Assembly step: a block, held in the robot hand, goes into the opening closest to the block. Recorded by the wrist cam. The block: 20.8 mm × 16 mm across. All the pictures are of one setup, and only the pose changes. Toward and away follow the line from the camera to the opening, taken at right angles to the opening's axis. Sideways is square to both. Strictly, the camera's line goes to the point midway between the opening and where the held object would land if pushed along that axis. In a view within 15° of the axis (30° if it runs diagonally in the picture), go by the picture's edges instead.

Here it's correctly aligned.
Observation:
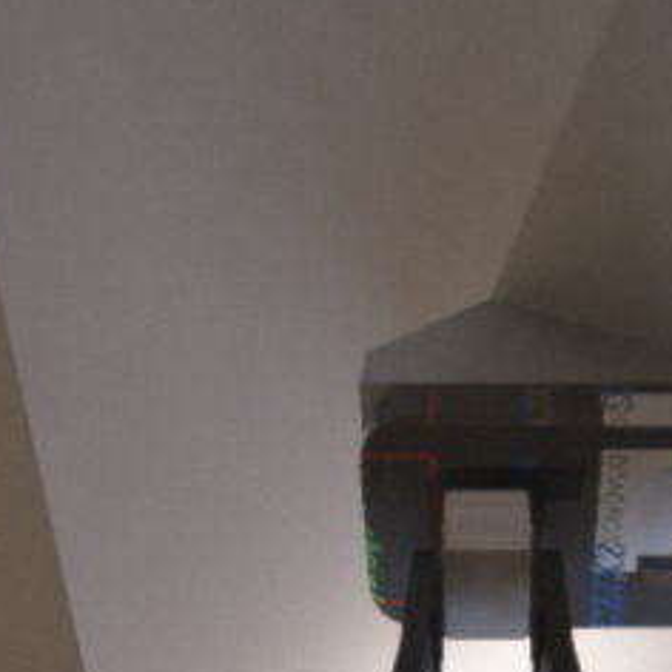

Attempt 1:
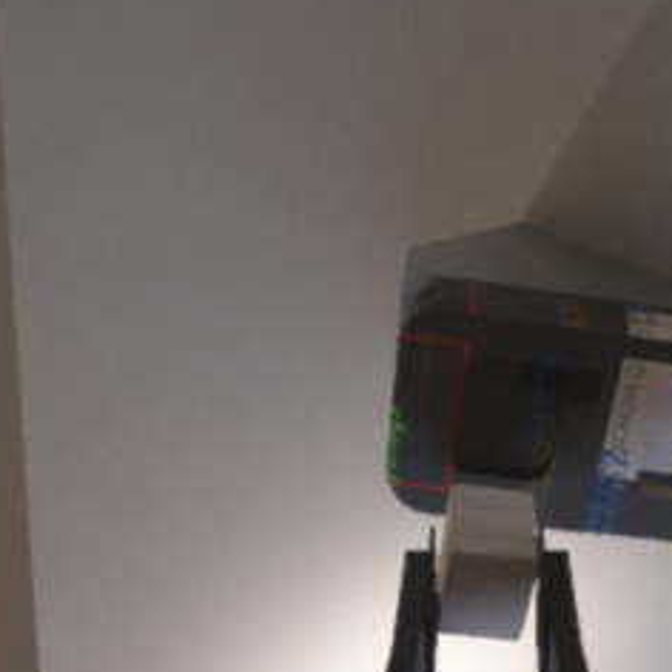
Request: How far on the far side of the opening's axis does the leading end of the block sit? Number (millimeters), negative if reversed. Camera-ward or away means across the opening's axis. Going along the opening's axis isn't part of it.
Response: 9

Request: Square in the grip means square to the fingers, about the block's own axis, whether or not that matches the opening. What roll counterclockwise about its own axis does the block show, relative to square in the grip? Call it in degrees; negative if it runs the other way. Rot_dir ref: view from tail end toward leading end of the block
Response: -9

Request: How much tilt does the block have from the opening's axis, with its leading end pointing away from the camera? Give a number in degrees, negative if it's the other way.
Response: -5

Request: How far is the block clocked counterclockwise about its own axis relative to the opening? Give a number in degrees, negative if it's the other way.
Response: -1

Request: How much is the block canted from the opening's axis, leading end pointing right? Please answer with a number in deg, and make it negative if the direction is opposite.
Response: -2

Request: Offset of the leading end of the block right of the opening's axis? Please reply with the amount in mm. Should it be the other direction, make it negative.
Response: -5
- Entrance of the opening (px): (506, 421)

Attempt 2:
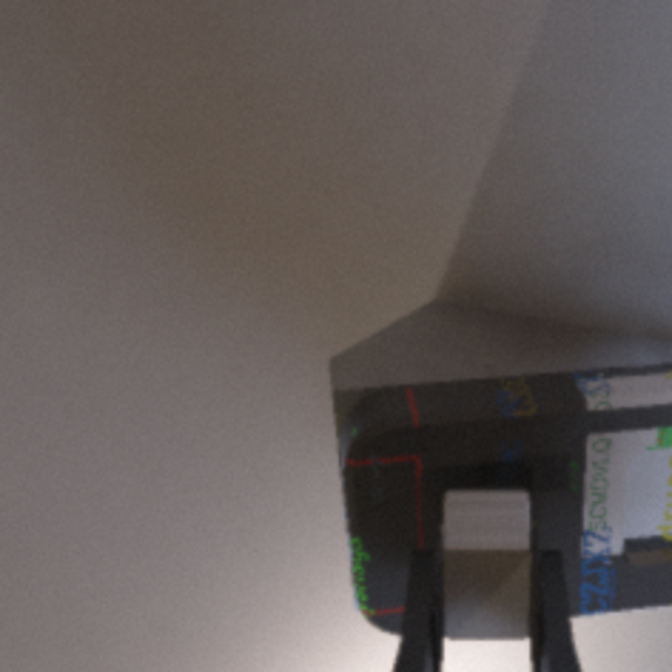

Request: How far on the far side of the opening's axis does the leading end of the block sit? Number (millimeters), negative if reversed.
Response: 2

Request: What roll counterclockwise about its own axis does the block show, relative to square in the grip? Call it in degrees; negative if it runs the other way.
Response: 0

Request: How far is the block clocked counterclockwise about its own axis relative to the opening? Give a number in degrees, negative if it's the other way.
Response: -1

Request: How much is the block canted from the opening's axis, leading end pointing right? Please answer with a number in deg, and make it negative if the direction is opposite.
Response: 10

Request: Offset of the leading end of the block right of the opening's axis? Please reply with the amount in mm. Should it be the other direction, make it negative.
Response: 2
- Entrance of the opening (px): (475, 525)

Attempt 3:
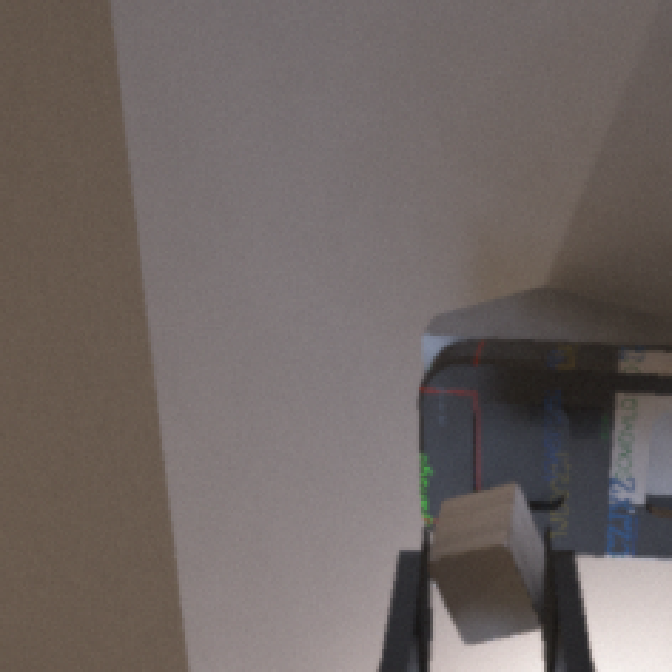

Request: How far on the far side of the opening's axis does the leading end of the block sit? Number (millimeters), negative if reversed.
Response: -5

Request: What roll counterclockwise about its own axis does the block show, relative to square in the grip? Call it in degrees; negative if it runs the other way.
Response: 21

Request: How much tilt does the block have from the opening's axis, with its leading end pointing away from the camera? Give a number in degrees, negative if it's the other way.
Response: -6

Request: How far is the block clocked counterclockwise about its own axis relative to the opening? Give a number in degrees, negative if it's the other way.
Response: 20

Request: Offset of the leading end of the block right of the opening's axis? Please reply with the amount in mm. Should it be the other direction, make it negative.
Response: -1
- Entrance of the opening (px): (519, 458)

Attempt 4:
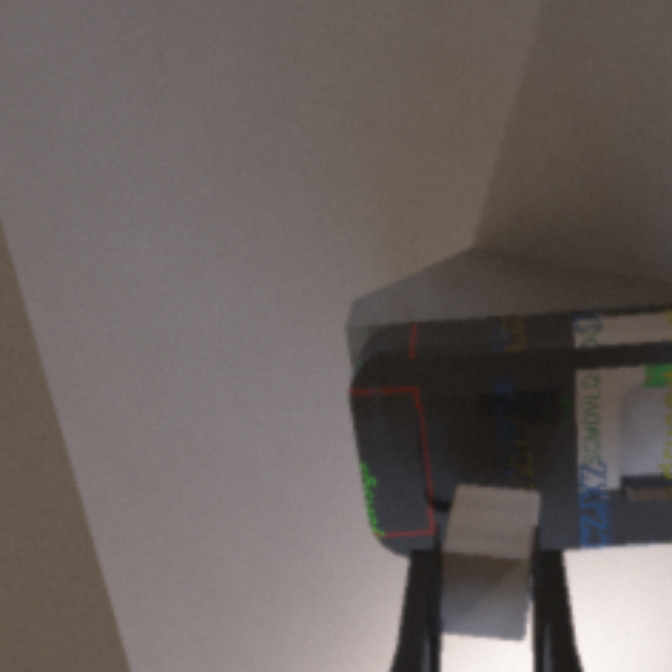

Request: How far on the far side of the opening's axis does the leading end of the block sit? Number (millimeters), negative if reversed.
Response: 5

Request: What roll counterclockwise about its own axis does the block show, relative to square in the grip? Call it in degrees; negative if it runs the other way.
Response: -2

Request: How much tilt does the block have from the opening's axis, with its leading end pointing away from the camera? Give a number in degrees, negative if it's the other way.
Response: -5

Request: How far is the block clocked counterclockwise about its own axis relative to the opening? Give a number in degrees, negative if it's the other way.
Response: -6

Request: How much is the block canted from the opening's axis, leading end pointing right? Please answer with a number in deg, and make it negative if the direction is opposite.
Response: 7

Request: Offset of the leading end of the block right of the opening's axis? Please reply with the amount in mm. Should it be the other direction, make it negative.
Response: 5
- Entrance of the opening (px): (473, 455)

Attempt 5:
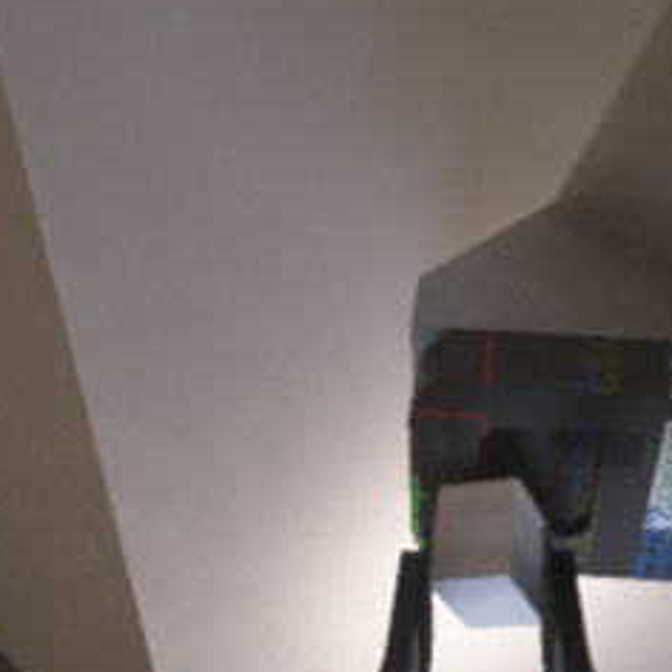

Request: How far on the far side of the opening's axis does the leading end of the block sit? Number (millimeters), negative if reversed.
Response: 4

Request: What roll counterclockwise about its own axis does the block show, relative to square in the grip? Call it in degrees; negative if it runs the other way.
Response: 20

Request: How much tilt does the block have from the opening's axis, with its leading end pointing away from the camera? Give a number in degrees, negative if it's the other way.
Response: -15

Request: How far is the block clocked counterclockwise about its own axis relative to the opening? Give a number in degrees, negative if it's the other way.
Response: 21

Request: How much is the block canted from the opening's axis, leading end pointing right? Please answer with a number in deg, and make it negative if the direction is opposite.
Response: 3

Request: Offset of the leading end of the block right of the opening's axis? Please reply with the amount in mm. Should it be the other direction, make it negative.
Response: -7
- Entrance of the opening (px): (536, 485)

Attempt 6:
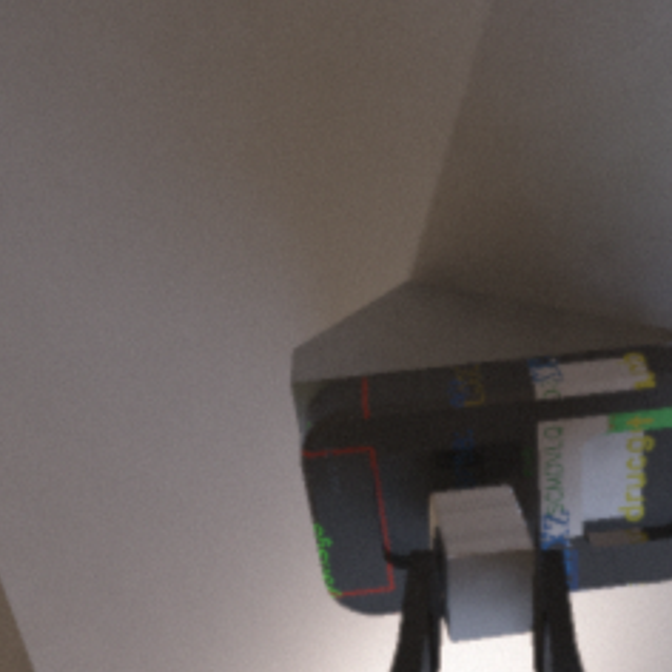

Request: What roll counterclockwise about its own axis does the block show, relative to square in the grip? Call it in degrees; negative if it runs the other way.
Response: 0

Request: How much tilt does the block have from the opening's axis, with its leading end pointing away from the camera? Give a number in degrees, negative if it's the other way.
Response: -2

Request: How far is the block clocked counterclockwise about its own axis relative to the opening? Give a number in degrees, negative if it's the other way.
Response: -4

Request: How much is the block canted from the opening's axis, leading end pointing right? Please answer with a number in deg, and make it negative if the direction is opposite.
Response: -5

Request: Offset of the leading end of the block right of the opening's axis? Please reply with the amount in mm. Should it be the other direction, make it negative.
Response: 7
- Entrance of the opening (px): (433, 511)

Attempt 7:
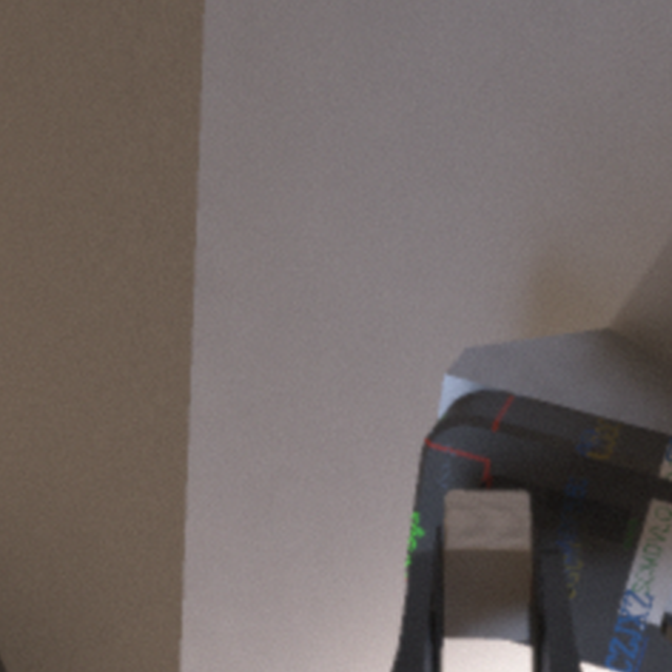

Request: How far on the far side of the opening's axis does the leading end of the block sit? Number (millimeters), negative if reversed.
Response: -2

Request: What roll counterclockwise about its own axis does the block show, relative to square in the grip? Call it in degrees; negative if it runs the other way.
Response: -1

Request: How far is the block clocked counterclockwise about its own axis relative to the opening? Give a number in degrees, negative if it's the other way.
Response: 8

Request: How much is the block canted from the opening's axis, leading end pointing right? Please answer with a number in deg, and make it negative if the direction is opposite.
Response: -15

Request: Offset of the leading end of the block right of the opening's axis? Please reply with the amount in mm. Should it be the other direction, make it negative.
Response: -8
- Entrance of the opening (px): (525, 543)
